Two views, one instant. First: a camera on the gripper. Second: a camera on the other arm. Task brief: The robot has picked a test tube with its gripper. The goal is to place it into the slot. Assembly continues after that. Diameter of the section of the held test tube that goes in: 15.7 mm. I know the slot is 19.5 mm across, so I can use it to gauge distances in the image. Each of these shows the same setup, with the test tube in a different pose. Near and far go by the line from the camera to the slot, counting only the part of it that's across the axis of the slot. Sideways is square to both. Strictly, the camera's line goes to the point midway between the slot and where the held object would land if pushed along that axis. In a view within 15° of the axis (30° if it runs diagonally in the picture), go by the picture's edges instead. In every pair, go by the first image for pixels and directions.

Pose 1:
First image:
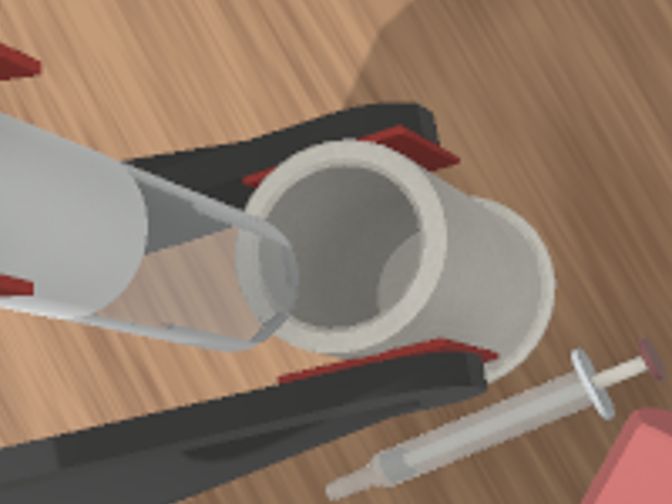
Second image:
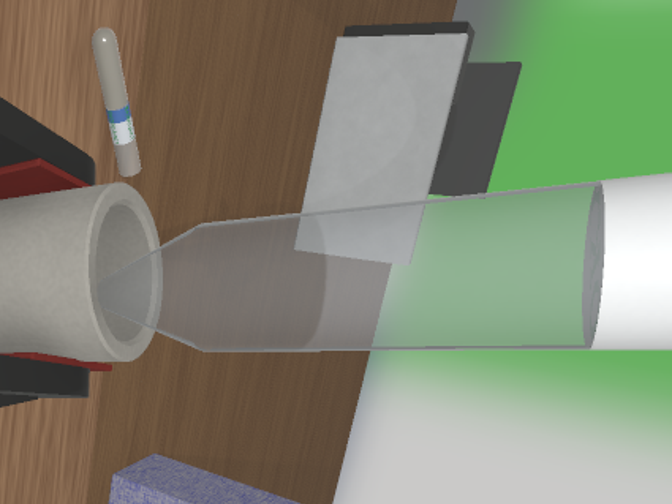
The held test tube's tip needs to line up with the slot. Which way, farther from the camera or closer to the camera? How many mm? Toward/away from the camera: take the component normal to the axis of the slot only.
4.2 mm closer

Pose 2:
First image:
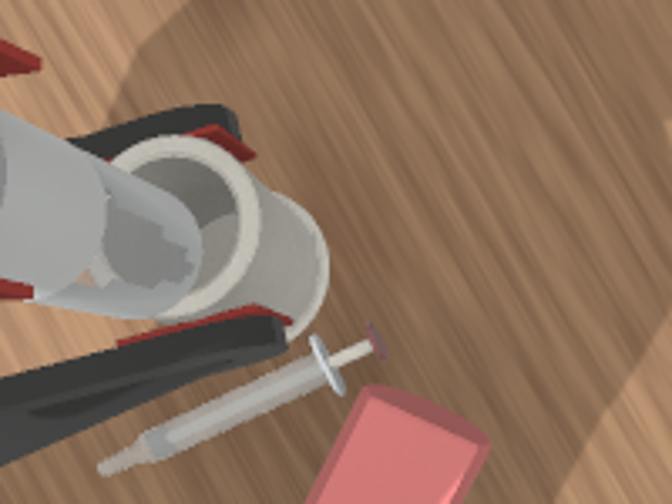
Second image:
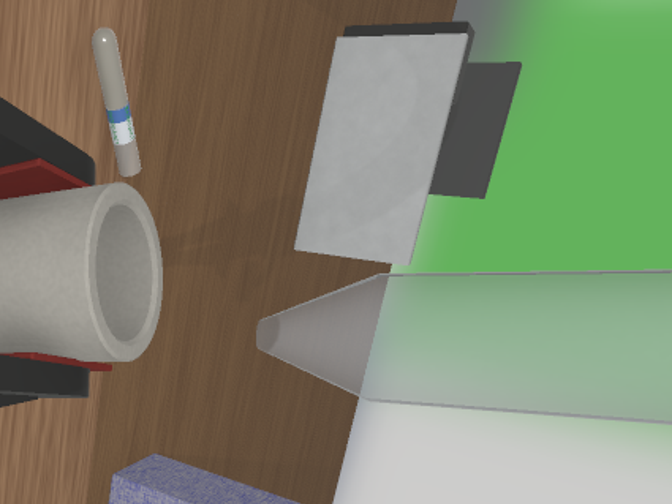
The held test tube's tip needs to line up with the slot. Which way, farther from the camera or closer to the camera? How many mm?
8.3 mm farther

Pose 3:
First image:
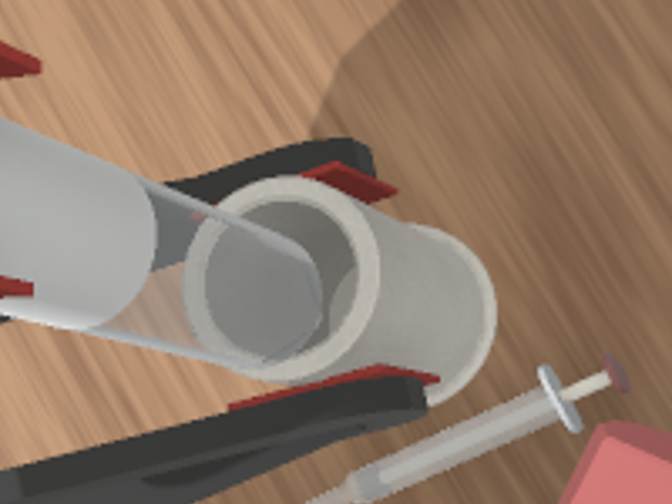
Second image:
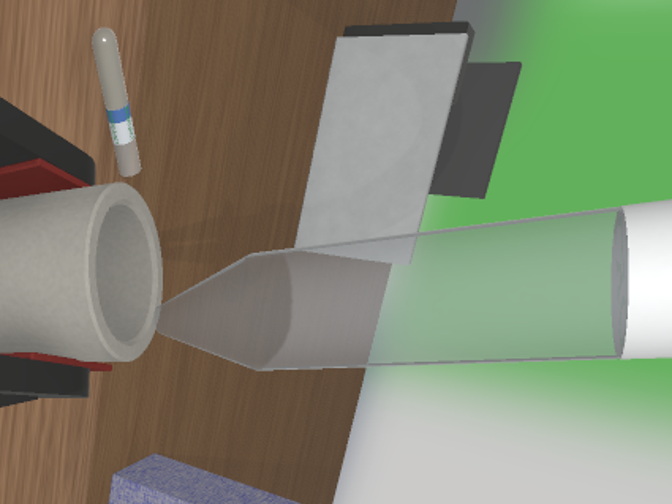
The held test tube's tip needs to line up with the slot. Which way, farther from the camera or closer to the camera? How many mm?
6.5 mm farther

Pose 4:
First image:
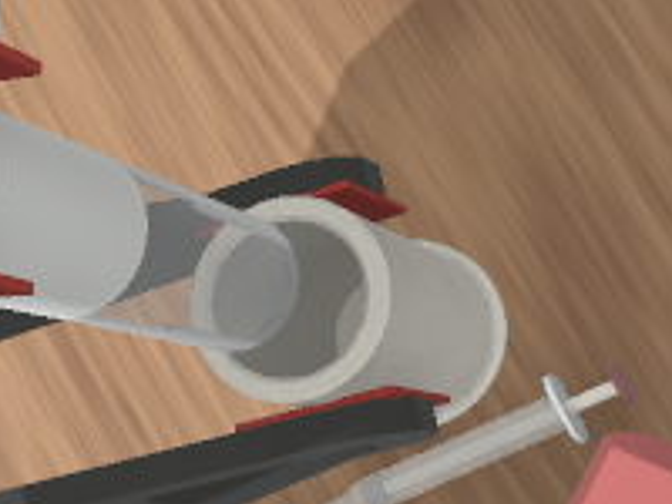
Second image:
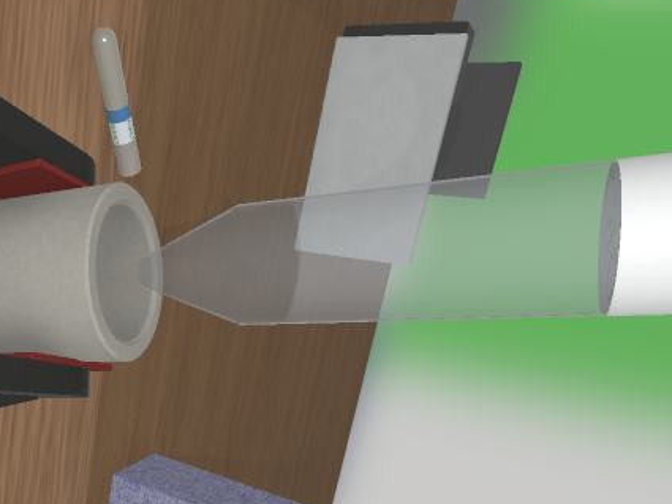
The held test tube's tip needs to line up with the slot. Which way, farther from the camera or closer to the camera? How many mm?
0.0 mm

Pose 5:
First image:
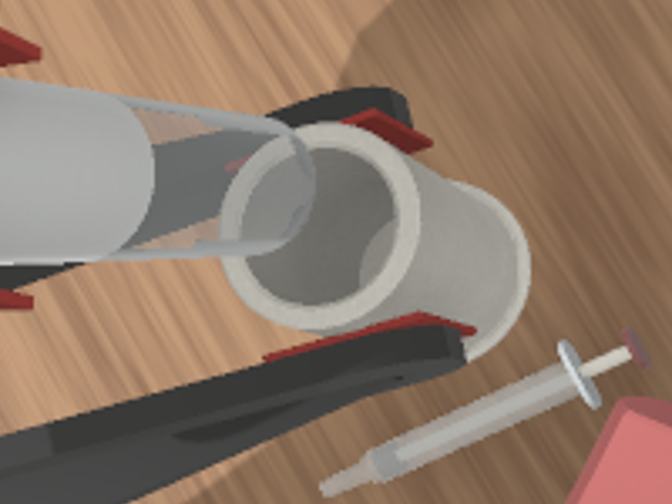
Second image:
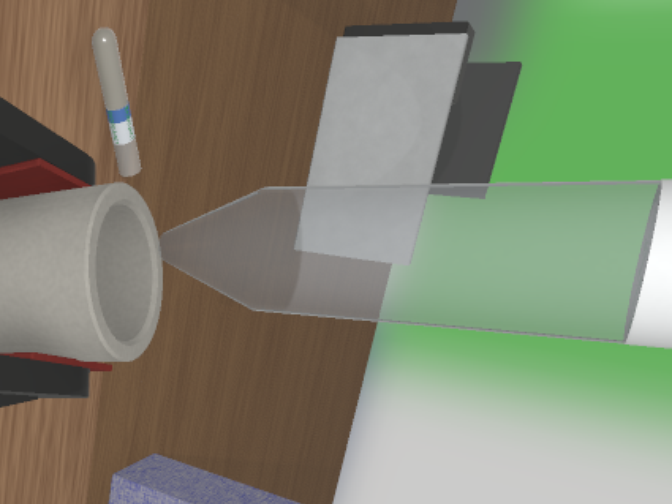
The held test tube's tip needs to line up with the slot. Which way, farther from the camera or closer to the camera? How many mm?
1.9 mm closer

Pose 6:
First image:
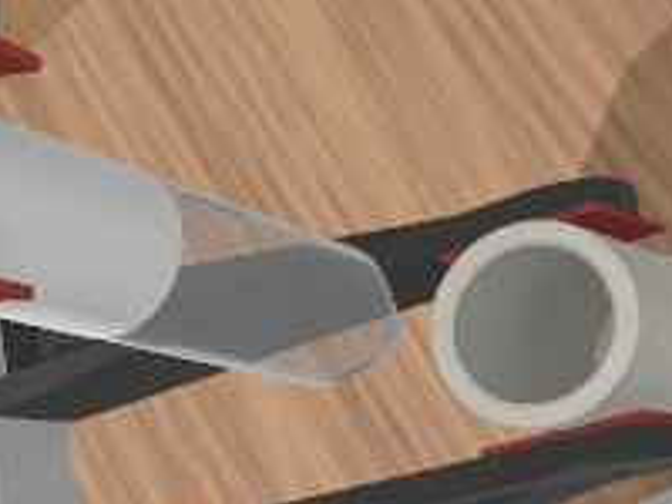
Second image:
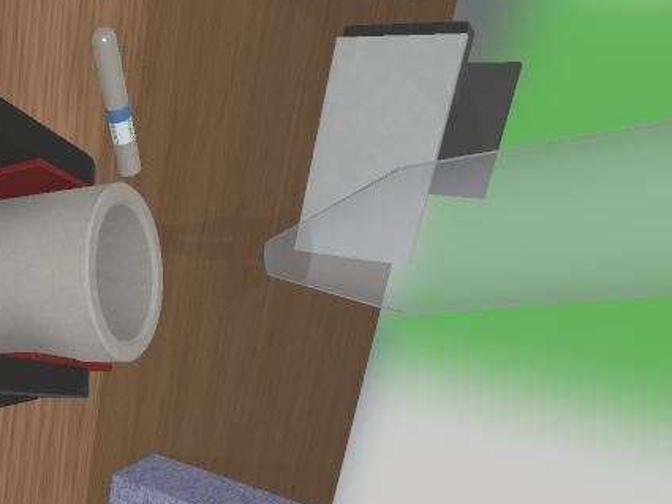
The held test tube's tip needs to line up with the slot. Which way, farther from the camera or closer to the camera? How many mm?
6.2 mm closer
